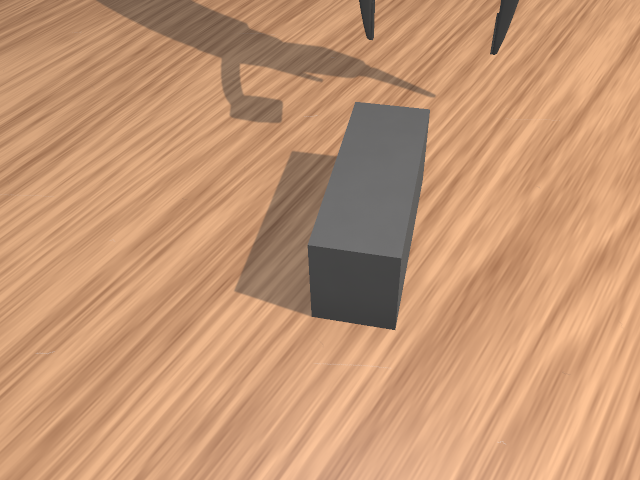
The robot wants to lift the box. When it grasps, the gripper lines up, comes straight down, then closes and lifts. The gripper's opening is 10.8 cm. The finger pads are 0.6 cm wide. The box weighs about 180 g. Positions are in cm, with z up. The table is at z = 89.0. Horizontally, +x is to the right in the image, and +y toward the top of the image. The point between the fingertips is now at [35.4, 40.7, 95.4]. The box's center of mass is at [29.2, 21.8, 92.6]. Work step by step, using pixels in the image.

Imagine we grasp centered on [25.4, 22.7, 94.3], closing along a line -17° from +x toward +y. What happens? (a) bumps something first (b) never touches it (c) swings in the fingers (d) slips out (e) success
Open fingertips: [253, 172] and [393, 196]
Their height above the table: 5.3 cm
Way in: a finger hits the box at [395, 178].
Answer: a
